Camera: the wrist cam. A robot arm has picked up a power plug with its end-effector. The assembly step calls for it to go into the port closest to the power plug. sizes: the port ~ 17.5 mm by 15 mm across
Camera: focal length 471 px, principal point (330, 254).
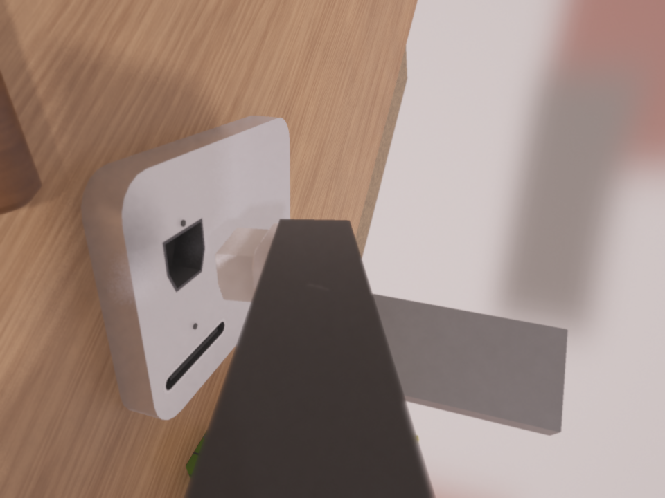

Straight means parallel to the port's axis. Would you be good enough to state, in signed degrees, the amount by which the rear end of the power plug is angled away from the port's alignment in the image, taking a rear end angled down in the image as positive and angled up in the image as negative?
-6°
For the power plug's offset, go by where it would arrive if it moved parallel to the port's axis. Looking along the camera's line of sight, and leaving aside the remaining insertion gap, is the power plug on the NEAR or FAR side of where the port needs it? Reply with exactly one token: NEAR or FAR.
NEAR
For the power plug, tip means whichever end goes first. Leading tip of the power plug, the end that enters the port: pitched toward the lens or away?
Toward the lens
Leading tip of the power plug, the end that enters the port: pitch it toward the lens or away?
Away
